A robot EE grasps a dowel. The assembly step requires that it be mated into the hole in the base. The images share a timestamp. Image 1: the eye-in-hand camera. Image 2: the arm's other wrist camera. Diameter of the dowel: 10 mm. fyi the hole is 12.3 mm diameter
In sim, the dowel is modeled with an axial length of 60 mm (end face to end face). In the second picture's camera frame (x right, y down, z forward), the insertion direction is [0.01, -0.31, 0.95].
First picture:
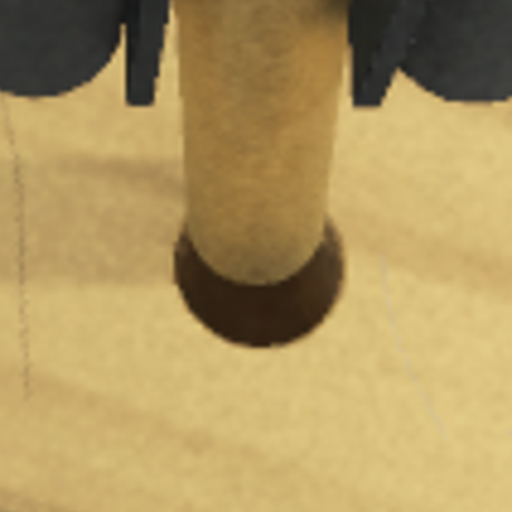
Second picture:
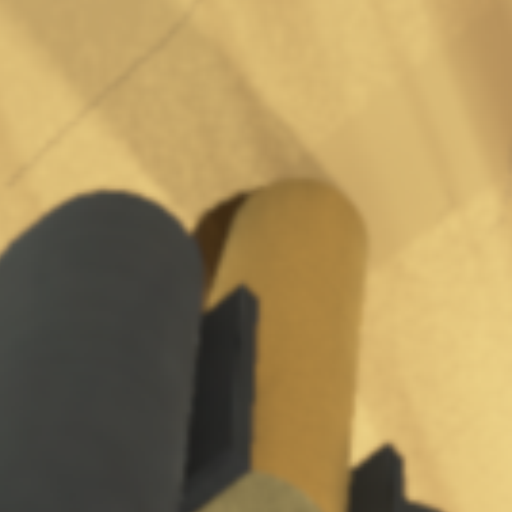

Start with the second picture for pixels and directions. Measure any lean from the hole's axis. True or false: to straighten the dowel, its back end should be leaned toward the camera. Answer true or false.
false

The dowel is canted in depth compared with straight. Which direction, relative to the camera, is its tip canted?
Away from the camera

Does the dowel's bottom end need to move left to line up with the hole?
yes

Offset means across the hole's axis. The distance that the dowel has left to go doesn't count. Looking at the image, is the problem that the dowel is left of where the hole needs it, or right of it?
It's right of it.

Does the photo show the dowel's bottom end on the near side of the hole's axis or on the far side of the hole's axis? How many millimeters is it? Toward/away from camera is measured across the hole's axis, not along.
near side, 2.4 mm

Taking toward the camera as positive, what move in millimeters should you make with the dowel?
-2.4 mm

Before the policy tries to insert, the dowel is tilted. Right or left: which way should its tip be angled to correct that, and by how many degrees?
Left, 2 degrees

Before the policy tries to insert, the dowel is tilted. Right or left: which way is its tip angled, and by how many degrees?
Right, 2 degrees
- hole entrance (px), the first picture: [258, 263]
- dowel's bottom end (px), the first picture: [255, 219]
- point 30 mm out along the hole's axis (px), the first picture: [293, 122]
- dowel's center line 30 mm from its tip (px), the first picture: [260, 64]
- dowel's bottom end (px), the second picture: [299, 244]
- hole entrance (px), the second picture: [266, 272]
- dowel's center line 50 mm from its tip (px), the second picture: [251, 491]
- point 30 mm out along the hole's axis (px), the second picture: [249, 428]
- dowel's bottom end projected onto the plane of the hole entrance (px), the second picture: [299, 243]
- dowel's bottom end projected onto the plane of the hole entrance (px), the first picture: [254, 221]

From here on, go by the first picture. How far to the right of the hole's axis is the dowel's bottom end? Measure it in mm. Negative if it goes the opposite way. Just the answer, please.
-1.0
